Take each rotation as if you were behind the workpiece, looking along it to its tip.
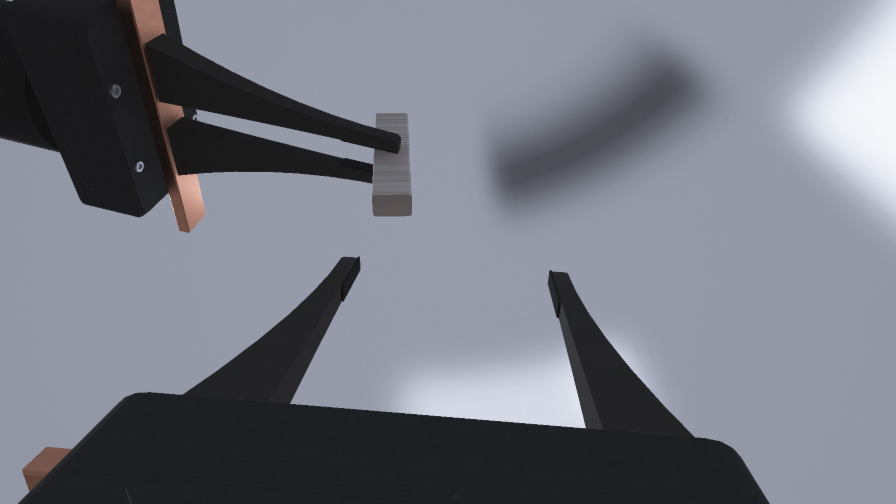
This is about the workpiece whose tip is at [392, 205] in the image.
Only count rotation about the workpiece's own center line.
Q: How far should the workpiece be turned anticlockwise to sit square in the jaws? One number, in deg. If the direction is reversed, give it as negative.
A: +6
